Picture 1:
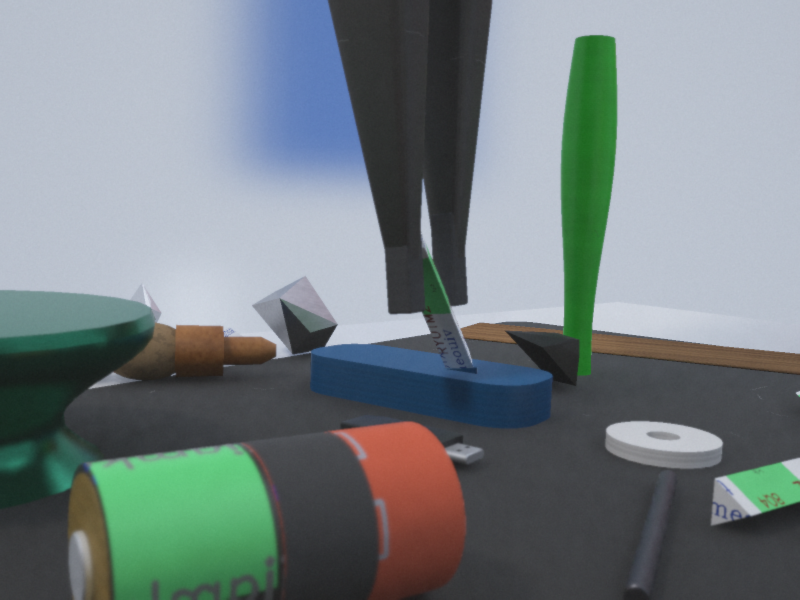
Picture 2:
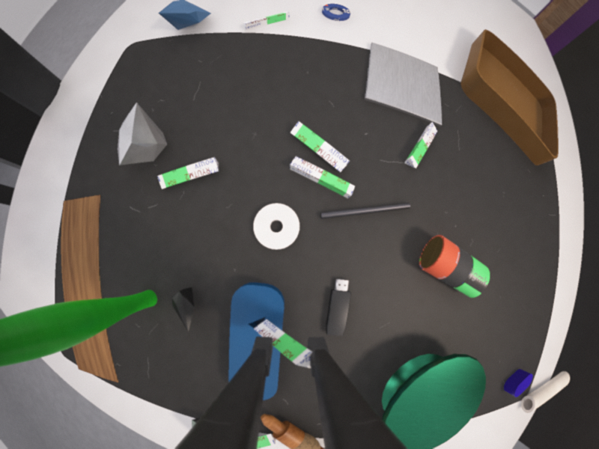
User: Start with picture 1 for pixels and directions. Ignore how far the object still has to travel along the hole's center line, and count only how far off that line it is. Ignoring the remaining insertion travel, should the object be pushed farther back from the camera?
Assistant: Yes.
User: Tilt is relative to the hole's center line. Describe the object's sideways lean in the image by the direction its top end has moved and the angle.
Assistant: Left, 20°
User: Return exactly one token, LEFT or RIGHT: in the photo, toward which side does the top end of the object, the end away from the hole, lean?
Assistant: LEFT
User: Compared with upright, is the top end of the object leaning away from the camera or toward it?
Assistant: toward
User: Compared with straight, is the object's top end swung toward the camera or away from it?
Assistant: The top end is swung toward the camera.
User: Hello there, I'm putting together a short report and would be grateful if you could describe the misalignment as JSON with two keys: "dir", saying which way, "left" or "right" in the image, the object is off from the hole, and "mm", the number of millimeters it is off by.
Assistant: {"dir": "left", "mm": 1.1}
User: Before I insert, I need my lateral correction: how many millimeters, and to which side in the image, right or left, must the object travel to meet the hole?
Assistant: 1.1 mm, right
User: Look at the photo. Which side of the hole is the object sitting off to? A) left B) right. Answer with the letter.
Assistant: A
